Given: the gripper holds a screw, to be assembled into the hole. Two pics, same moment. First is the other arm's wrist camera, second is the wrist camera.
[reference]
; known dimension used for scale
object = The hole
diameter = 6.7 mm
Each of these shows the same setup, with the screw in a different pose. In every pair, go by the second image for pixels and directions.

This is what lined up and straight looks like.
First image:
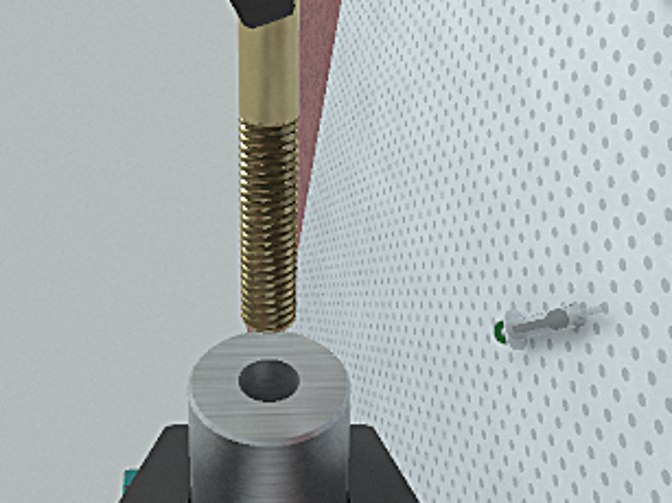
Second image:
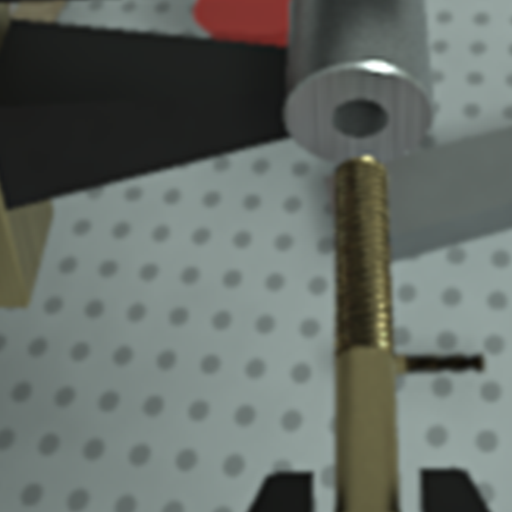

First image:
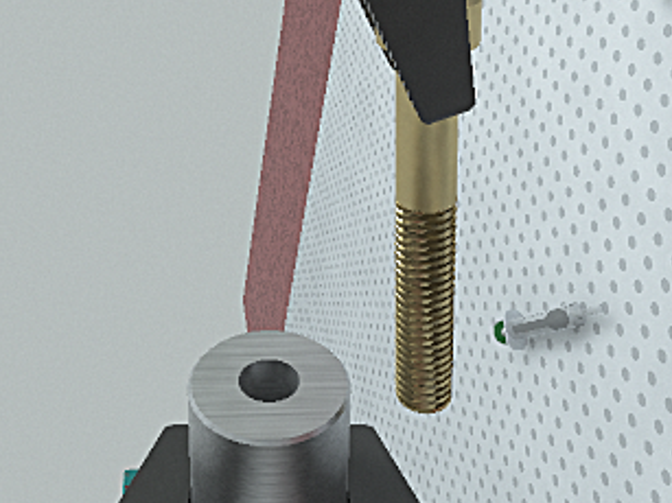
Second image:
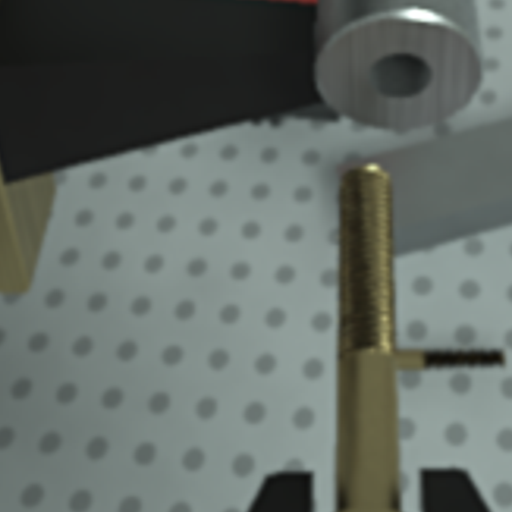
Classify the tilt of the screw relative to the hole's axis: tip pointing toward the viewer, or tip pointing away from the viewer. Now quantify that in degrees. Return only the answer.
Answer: Away, 3 degrees
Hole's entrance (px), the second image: [400, 76]
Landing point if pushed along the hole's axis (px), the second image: [365, 176]

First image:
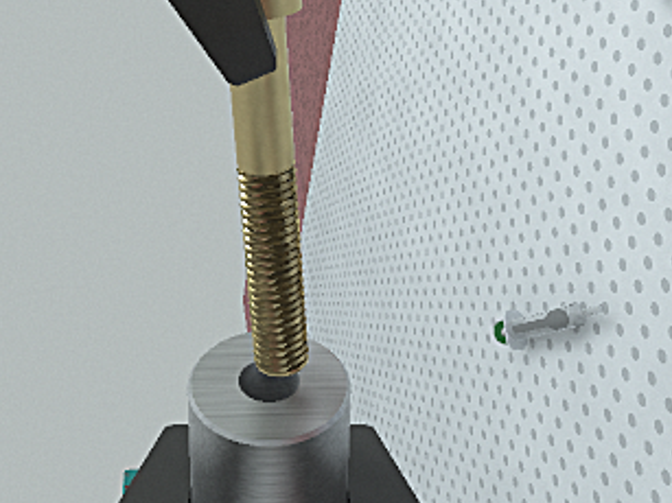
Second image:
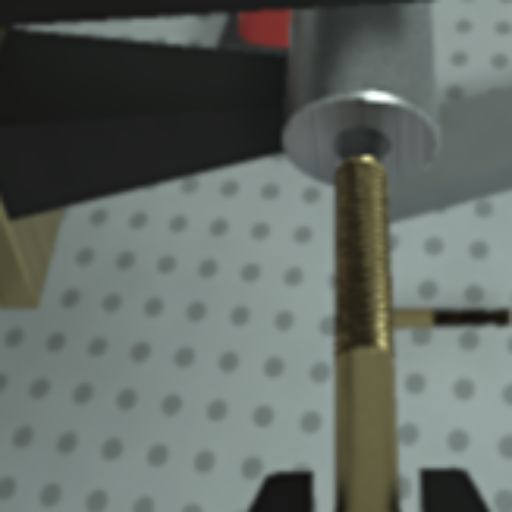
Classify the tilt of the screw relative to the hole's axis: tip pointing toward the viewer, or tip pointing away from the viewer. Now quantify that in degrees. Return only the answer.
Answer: Away, 4 degrees
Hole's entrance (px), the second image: [361, 145]
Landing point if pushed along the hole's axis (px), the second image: [360, 153]
